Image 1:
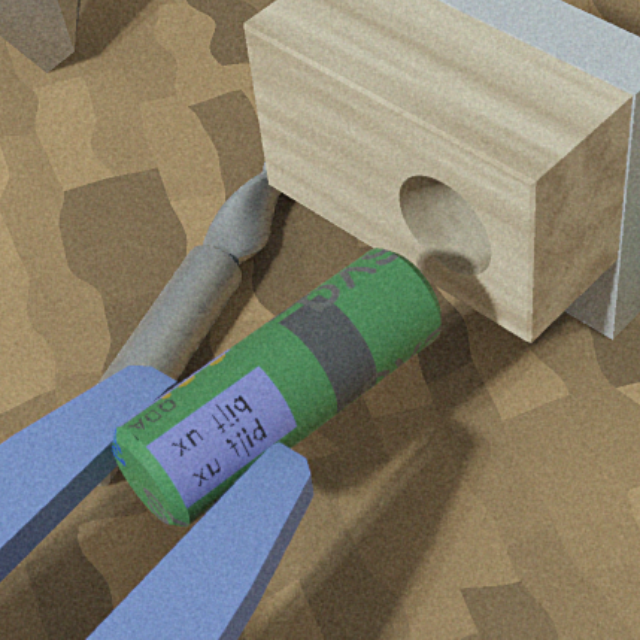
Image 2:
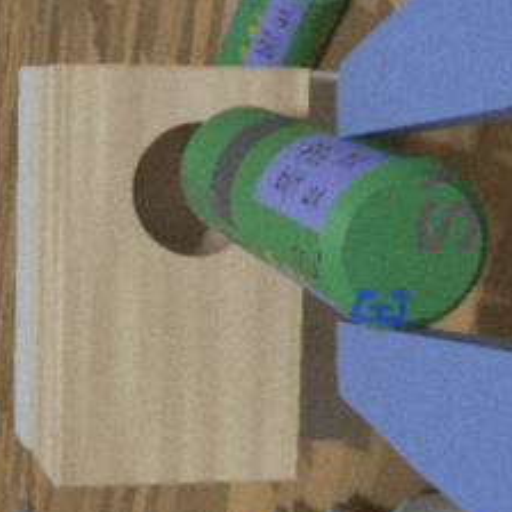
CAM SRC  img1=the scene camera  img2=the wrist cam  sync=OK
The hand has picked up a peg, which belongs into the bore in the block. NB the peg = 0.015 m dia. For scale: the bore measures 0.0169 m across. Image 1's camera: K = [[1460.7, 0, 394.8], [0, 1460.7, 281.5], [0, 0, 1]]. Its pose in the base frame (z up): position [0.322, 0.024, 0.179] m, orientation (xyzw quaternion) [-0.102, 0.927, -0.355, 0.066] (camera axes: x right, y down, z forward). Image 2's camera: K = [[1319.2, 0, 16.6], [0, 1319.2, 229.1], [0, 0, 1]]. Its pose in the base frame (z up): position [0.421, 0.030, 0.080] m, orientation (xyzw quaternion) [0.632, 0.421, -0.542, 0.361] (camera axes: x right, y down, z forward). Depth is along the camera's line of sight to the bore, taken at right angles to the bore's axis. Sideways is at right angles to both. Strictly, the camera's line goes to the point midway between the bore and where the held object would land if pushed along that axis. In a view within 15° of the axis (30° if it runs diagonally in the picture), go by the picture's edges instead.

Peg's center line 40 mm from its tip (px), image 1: (174,460)
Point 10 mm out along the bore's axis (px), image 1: (397,267)
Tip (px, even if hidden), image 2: (240,169)

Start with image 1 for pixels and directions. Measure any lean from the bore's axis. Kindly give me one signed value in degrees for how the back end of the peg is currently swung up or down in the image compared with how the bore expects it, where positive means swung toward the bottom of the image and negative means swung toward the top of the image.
-5°

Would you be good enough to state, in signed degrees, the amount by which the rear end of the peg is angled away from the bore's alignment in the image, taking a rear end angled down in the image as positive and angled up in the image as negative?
-5°

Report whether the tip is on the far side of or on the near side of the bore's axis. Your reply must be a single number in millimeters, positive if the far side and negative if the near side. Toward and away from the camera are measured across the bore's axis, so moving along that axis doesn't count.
-0.2

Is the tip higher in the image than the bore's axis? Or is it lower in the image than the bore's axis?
Lower

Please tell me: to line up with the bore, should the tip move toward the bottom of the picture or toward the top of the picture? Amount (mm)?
Up, 3.5 mm
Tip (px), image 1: (409,289)
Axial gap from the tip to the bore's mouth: 10.9 mm
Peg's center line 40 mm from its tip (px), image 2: (386,237)
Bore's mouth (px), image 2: (198,189)
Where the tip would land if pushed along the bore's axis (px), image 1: (461,244)
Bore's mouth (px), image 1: (444,226)
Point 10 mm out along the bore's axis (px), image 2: (222,194)

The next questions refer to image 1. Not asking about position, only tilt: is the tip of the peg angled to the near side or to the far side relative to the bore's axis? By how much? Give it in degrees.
Near side, 3°

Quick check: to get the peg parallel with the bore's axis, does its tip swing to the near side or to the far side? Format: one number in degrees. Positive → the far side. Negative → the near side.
3
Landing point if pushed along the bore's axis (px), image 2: (212,165)
